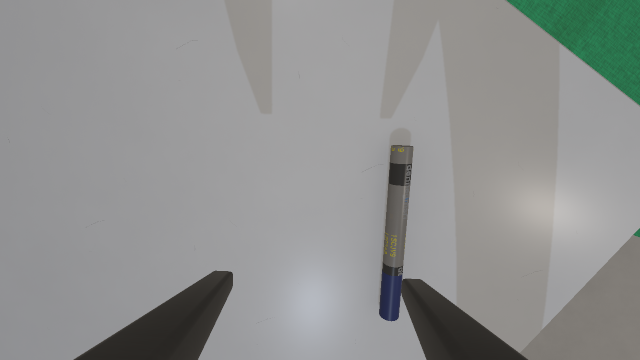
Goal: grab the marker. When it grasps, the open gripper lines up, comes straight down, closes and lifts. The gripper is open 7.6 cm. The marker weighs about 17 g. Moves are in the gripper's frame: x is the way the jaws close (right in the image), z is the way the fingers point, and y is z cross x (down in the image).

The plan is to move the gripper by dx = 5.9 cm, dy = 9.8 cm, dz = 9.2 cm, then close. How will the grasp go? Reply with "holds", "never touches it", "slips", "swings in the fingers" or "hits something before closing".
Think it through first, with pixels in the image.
Open fingertips: (339, 325) and (428, 329)
Their height above the table: 0.6 cm
Way in: clear.
Between the pads: nothing. They close 0.9 cm to the side of it.
Answer: never touches it

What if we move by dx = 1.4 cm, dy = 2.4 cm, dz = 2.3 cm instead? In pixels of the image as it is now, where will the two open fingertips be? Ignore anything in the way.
(272, 295) and (410, 301)

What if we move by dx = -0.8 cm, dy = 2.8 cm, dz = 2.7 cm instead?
(236, 296) and (369, 302)

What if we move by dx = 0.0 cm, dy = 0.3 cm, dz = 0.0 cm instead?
(232, 285) and (400, 292)

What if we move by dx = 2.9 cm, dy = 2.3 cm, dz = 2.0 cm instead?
(299, 299) and (441, 305)
